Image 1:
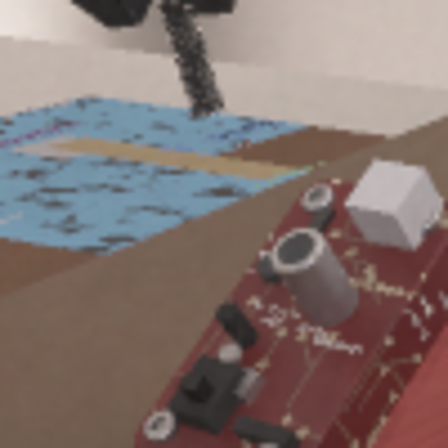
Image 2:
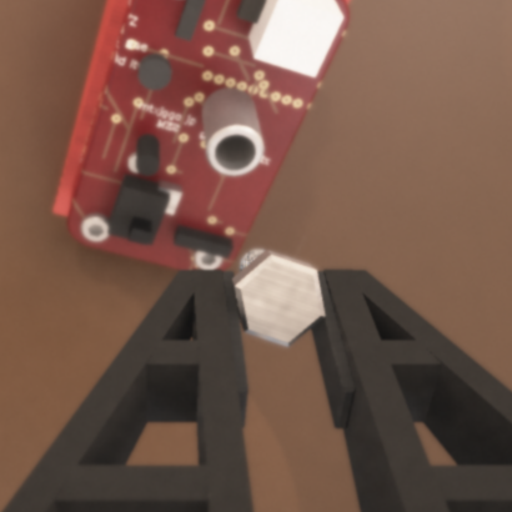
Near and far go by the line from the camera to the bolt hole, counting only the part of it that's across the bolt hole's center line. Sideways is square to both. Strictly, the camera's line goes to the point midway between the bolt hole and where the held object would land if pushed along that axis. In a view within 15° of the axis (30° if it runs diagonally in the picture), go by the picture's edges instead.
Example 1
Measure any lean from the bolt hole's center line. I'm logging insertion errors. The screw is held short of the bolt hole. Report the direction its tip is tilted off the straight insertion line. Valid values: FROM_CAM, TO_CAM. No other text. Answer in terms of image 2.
FROM_CAM
